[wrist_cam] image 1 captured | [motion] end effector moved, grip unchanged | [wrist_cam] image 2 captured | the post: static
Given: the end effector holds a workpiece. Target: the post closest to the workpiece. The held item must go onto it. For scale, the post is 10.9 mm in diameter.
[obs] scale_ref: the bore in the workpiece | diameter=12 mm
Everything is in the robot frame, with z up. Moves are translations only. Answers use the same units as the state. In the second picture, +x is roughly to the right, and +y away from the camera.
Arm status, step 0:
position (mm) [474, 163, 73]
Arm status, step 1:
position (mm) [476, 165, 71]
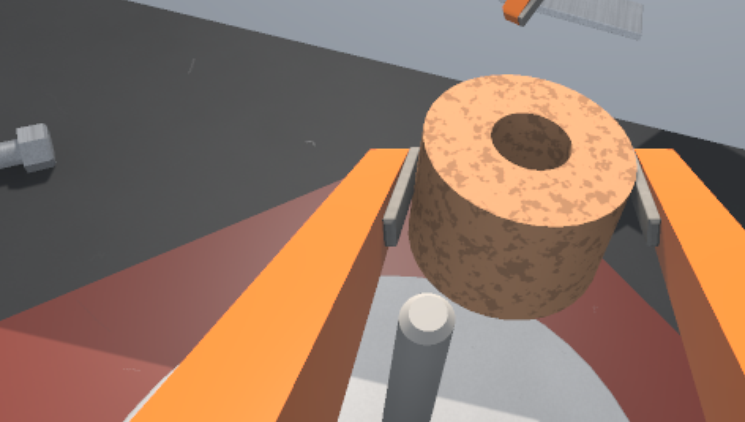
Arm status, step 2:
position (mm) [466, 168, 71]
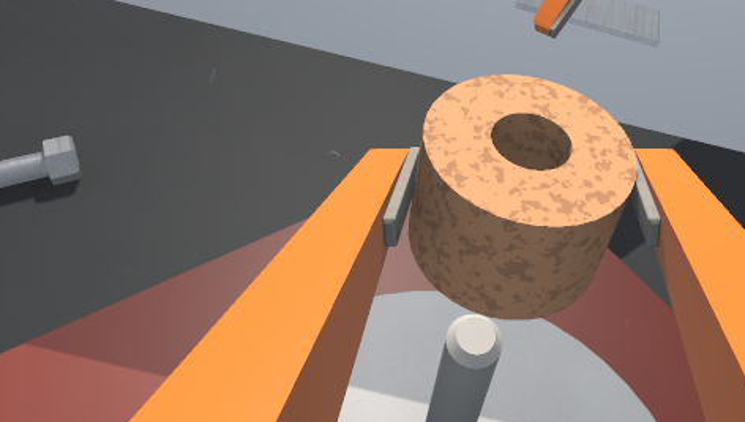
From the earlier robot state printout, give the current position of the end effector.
[466, 168, 71]

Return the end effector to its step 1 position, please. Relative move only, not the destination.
[10, -3, 0]

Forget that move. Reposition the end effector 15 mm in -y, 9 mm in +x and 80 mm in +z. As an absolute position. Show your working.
Now at [466, 168, 71]
Move by [9, -15, 80]
x: 466 + 9 = 475
y: 168 - 15 = 153
z: 71 + 80 = 151
Answer: [475, 153, 151]
